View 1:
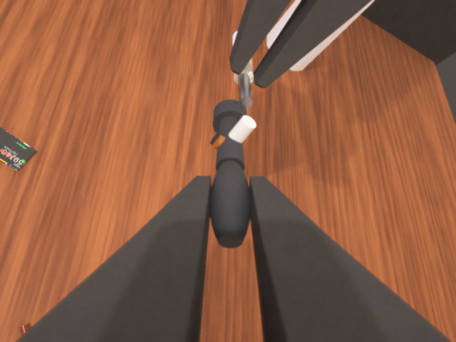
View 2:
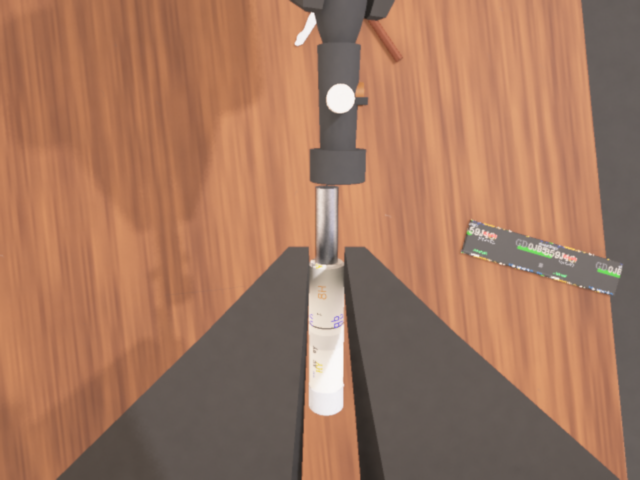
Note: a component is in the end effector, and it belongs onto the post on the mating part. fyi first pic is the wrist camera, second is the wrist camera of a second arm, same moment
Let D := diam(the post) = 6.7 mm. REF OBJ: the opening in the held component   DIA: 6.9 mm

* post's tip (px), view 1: [245, 102]
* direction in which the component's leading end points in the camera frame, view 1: [0.00, -0.73, 0.69]

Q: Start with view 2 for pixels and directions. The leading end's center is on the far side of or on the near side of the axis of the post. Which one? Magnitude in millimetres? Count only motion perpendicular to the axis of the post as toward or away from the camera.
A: 8.9 mm to the far side

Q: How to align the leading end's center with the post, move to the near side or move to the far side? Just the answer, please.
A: near side
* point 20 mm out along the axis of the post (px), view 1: [247, 129]
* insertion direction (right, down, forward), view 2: [0.00, 0.96, 0.27]
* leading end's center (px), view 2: [337, 181]
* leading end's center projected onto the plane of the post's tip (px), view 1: [230, 112]
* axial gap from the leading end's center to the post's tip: 0.3 mm
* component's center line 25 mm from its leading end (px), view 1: [230, 147]
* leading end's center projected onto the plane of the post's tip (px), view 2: [337, 182]
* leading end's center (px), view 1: [230, 113]
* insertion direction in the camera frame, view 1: [-0.01, -0.72, 0.70]
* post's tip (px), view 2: [326, 187]
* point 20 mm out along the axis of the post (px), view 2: [327, 112]

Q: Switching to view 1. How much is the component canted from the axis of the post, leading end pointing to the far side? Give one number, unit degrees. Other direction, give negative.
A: -1
